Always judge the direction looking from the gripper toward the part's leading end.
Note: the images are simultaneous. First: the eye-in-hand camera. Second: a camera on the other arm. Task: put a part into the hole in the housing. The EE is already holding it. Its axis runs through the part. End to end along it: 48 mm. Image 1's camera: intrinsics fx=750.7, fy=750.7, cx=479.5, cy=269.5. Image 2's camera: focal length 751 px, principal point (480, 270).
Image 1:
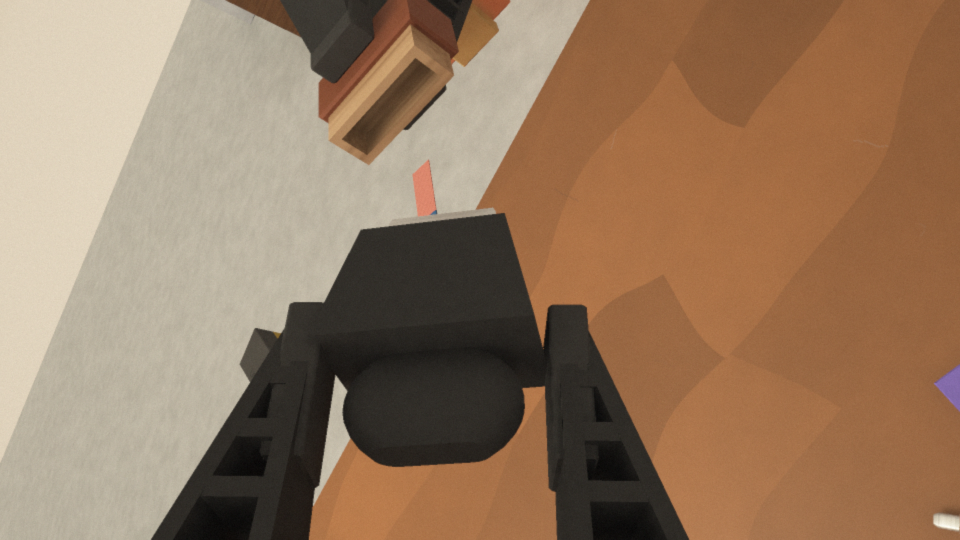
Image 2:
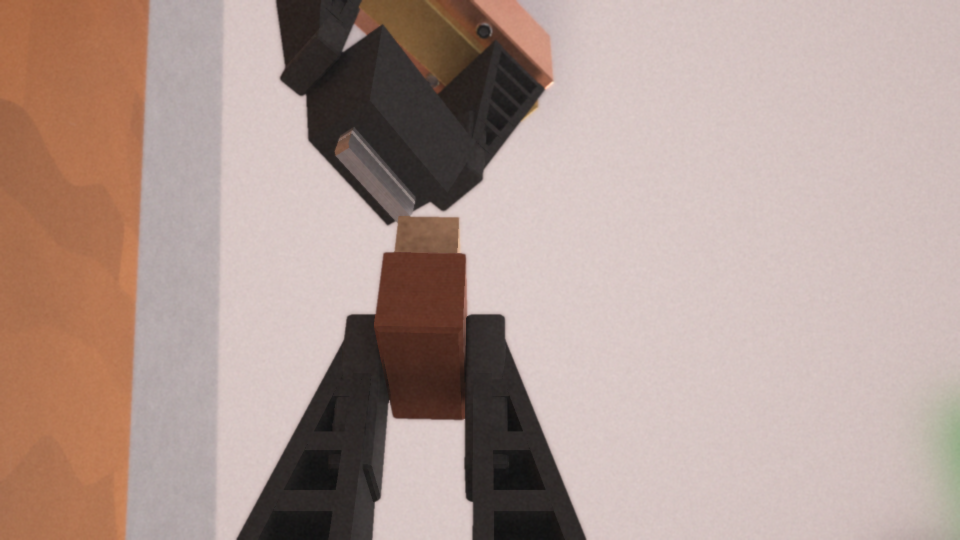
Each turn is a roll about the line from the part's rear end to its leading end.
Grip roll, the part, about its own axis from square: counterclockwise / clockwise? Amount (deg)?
counterclockwise, 11°
